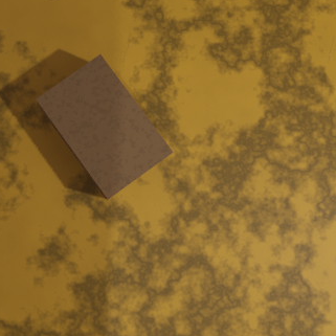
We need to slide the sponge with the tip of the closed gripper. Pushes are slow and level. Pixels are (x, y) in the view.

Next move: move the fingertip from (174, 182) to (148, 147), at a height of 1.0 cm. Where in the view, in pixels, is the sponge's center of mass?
(102, 128)

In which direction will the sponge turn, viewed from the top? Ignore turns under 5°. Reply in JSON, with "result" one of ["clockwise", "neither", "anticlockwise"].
{"result": "anticlockwise"}
